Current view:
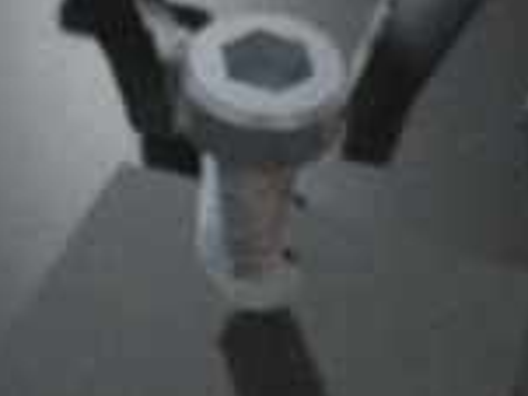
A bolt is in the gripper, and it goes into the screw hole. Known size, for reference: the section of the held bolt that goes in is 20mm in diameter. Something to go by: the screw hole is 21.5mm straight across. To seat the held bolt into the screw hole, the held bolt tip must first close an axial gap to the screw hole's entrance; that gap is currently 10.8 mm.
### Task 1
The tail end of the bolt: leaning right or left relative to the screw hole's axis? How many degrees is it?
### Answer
Right, 8 deg

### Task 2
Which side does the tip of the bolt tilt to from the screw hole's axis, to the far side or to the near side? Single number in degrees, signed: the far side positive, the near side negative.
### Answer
5

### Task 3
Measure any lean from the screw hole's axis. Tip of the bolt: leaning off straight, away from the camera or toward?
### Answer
Away
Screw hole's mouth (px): (260, 274)
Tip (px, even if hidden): (239, 252)
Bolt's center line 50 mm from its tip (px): (261, 103)
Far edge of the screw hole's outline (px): (257, 241)
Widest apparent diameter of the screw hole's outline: 87 px
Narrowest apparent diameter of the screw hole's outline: 68 px
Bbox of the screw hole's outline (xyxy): [217, 241, 303, 309]
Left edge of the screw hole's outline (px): (217, 277)
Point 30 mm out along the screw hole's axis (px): (255, 191)
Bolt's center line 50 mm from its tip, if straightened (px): (224, 89)
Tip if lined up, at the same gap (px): (258, 246)
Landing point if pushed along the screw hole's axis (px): (241, 279)
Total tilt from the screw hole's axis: 9 deg
